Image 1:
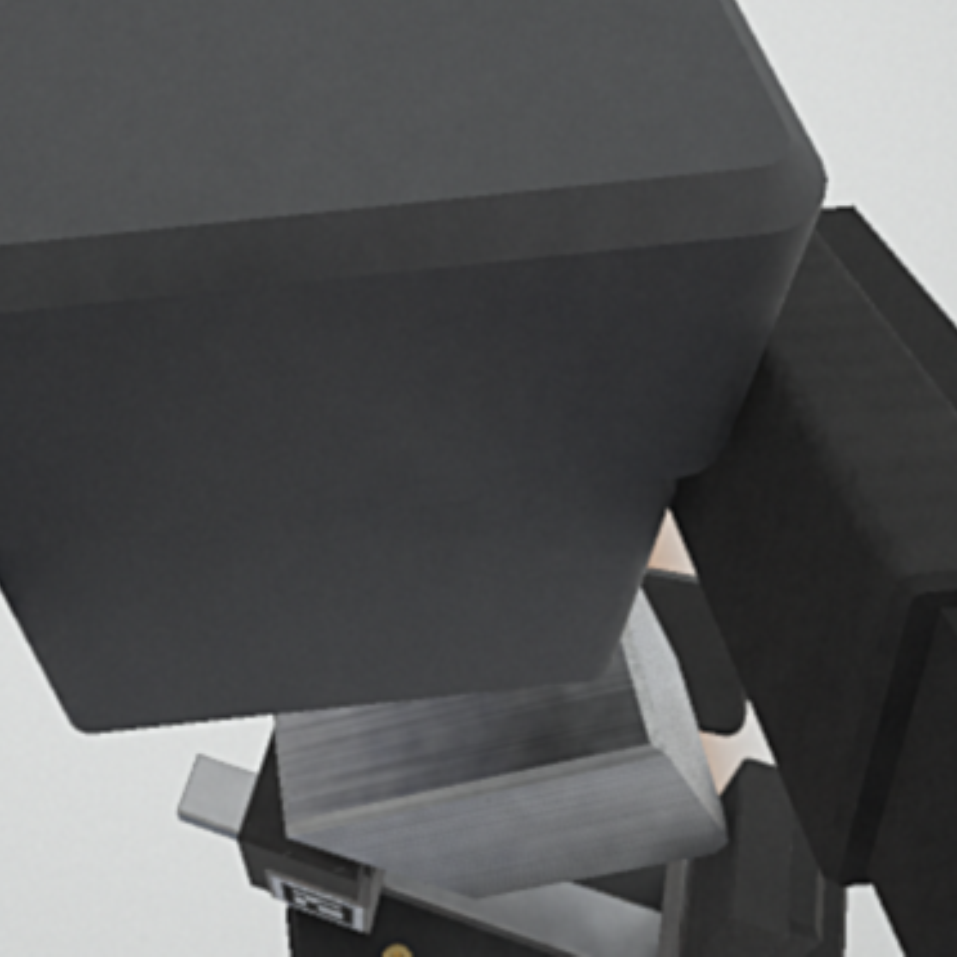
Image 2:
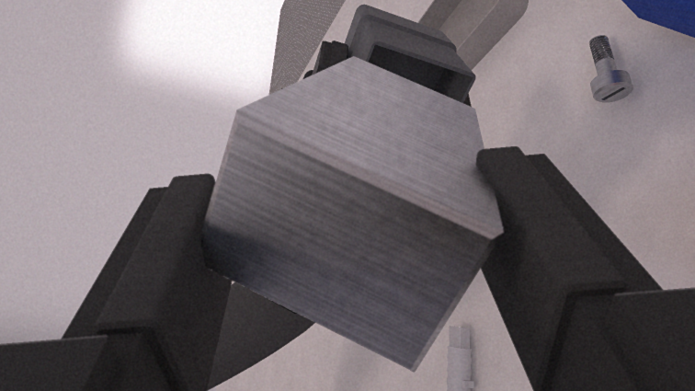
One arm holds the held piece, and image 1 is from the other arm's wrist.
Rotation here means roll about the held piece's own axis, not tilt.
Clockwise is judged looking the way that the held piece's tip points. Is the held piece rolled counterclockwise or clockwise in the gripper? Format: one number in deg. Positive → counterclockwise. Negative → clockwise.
-26.5
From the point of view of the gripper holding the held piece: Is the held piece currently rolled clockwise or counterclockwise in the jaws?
Clockwise
